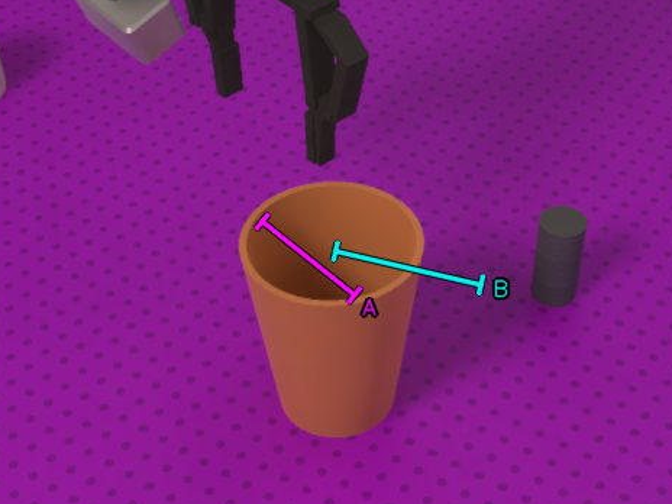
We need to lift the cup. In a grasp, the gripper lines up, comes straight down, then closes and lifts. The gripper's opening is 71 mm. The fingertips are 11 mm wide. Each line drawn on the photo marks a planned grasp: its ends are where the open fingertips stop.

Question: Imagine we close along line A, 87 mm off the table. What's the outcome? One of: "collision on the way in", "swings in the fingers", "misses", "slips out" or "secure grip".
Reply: secure grip
